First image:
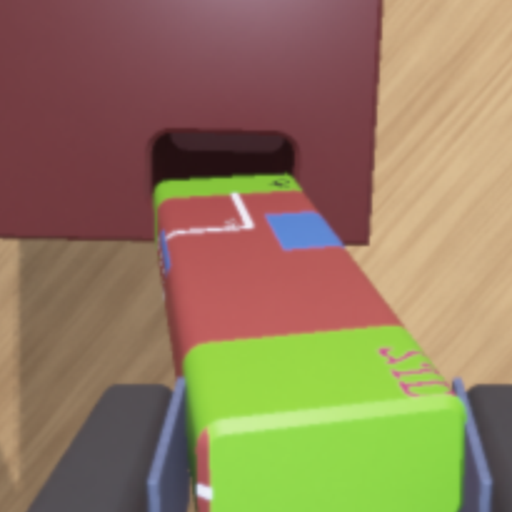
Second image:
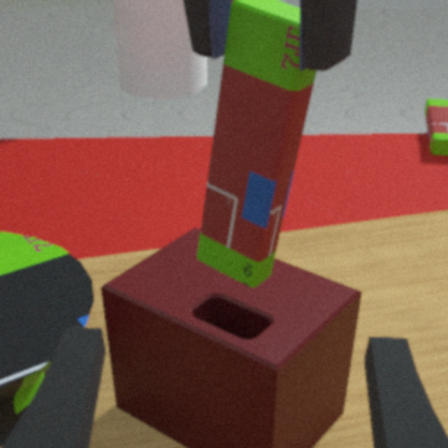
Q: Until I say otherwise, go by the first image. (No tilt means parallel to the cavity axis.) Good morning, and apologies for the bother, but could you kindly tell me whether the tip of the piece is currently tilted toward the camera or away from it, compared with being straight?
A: Away
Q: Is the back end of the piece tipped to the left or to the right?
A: right
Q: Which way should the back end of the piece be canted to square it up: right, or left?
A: It should be canted left.
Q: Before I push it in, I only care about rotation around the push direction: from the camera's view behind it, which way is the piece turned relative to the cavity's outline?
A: Counterclockwise
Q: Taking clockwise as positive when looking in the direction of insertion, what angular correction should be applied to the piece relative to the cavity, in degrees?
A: 3°
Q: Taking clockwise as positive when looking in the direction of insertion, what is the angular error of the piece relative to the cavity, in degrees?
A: -3°
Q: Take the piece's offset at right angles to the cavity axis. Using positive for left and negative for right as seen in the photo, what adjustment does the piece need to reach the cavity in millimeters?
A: +1.2 mm
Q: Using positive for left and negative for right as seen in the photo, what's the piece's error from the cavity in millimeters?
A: -1.2 mm
